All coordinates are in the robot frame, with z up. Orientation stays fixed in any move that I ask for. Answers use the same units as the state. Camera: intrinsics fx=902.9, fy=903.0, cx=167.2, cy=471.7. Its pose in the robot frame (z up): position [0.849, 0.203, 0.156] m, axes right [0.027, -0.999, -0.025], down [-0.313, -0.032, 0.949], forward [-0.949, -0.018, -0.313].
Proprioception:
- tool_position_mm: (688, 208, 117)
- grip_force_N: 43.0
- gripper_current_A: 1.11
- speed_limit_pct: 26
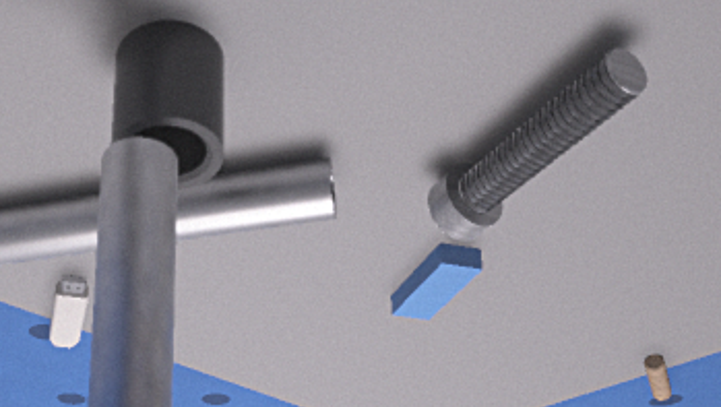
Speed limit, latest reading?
26%

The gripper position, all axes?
(688, 208, 117)

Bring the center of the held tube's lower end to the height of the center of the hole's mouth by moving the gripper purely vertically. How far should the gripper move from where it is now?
(0, 0, -10)
